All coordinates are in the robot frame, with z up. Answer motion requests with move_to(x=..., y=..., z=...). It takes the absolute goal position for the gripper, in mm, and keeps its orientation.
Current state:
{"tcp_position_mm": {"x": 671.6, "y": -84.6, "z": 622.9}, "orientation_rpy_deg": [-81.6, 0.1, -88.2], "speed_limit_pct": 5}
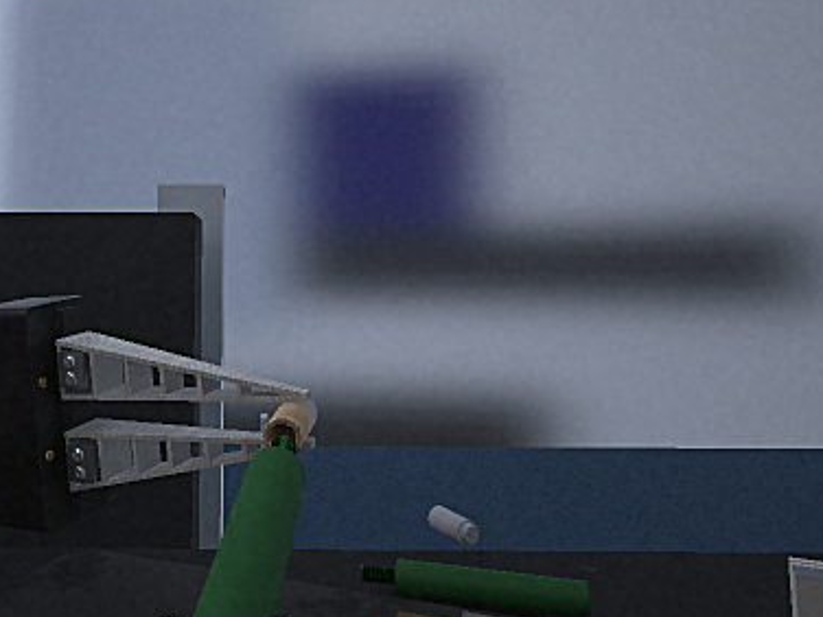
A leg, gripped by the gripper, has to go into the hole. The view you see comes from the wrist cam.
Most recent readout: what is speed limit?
5%
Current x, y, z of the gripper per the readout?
{"x": 671.6, "y": -84.6, "z": 622.9}
